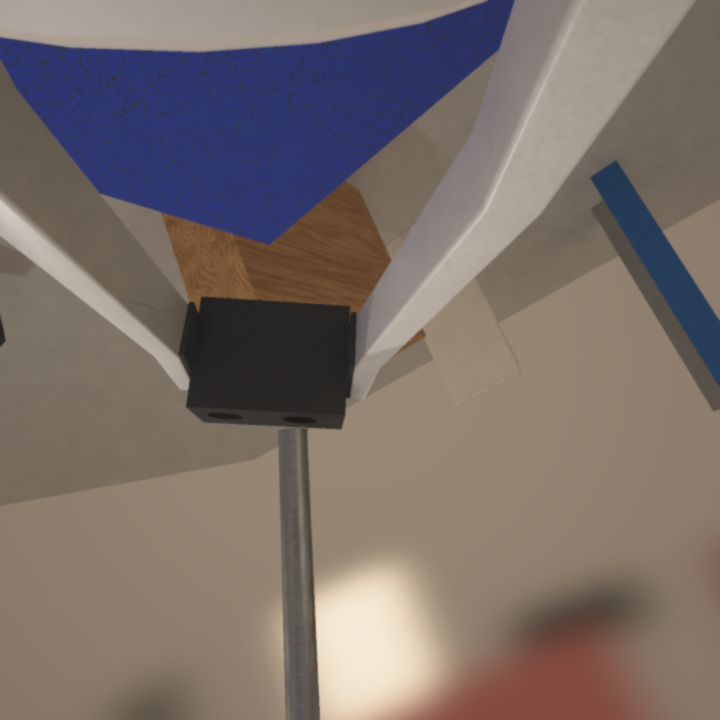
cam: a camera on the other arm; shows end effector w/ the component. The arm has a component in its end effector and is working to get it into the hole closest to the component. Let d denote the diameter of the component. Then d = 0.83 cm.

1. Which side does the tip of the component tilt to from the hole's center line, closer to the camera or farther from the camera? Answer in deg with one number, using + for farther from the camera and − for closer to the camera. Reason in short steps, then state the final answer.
If it were straight, the component would be seen about 81° from end-on
It's seen about 80° from end-on
Its tail end leans 81 - 80 = 1° closer to the camera, so its tip points farther from the camera
Final answer: 1

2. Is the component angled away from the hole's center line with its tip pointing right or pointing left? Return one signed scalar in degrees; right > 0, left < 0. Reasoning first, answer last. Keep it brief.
Tip at (292, 430)
50 mm back along its center line: (299, 626)
If it were straight, that would be at (278, 626)
The difference has a component of 21.6 px right
At about 3.96 px/mm, that's 21.6 / 3.96 = 5.5 mm
Its tail end leans asin(5.5 / 50) = 6° that way, so its tip points left
Final answer: -6

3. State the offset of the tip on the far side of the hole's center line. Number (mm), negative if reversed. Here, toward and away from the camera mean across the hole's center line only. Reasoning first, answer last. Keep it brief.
Tip at (292, 430), hole at (299, 420)
Gap along the axis ≈ 3.4 mm
Pushed straight in, it lands at (293, 418)
Its miss has a component of 1.3 px closer to the camera
Scale that way ≈ 0.62 px/mm
Offset = 1.3 / 0.62 = 2.1 mm
Final answer: -2.1

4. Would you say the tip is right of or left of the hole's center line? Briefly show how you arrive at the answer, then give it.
Tip at (292, 430), hole at (299, 420)
Gap along the axis ≈ 3.4 mm
Pushed straight in, it lands at (293, 418)
Its miss has a component of 6.2 px left
Scale that way ≈ 3.51 px/mm
Offset = 6.2 / 3.51 = 1.8 mm
Final answer: Left

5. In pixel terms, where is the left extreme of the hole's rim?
(281, 419)

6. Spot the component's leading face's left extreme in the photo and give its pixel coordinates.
(277, 431)

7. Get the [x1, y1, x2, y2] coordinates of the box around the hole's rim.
[282, 416, 317, 423]

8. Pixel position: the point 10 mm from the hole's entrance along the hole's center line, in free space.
(297, 455)

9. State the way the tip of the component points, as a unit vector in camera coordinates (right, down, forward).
[-0.07, -0.95, 0.30]
